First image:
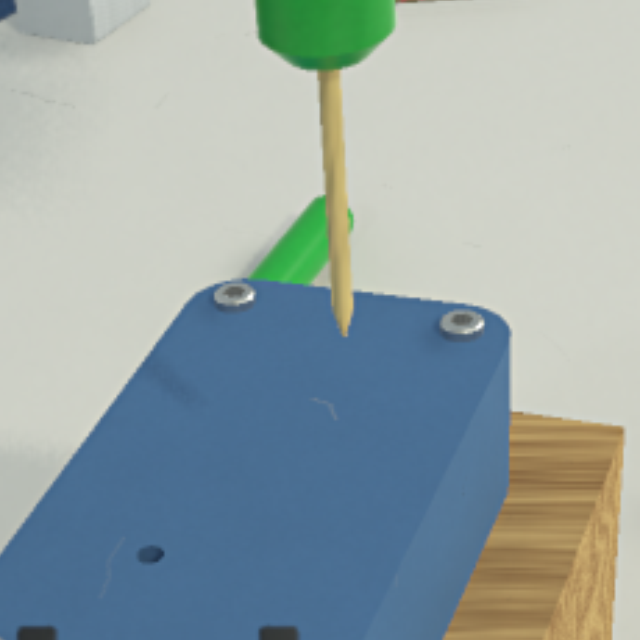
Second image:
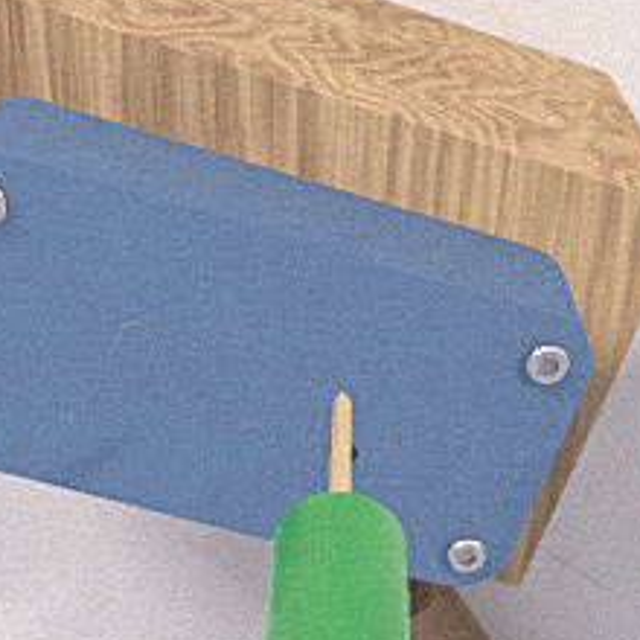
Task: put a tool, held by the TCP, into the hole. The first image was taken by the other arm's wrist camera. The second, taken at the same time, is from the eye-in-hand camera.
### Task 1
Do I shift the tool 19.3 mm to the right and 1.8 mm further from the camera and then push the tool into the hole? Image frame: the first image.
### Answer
Not yet. That move goes the wrong way. Shift the tool 19.3 mm to the left and 1.8 mm further from the camera. Then guide it straight in.
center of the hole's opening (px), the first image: [149, 554]
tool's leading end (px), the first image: [344, 336]
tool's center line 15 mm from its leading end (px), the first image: [335, 176]
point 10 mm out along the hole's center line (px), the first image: [138, 470]
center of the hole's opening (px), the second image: [346, 453]
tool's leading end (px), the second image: [342, 392]
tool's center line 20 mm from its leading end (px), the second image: [340, 500]
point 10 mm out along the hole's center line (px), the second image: [346, 497]
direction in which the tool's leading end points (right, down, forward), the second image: [0.02, -0.58, 0.81]
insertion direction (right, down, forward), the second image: [0.00, -0.58, 0.82]
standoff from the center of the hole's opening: 23.2 mm
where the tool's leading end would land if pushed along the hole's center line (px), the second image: [341, 296]
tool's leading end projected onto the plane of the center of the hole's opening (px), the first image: [355, 547]
